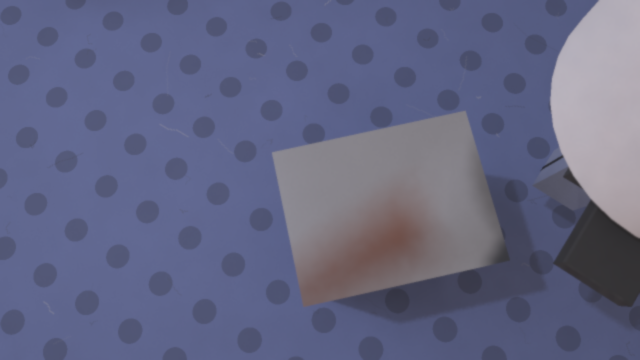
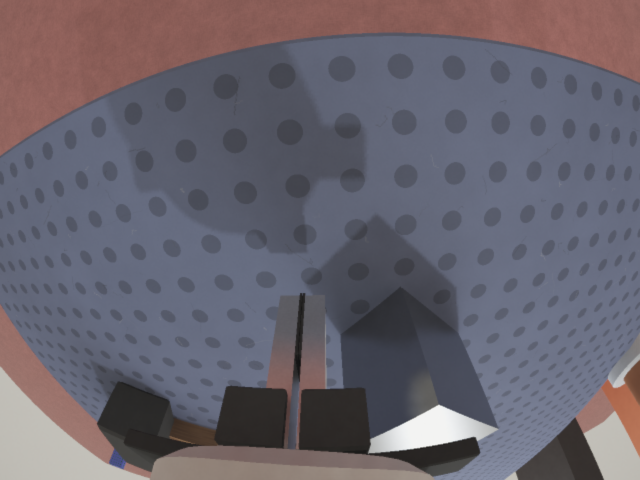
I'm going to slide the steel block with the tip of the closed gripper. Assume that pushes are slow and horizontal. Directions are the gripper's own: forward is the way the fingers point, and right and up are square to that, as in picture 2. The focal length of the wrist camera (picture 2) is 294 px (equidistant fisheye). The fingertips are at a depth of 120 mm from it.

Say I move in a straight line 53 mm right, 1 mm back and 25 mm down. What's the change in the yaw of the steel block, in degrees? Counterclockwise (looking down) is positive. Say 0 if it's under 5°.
-34
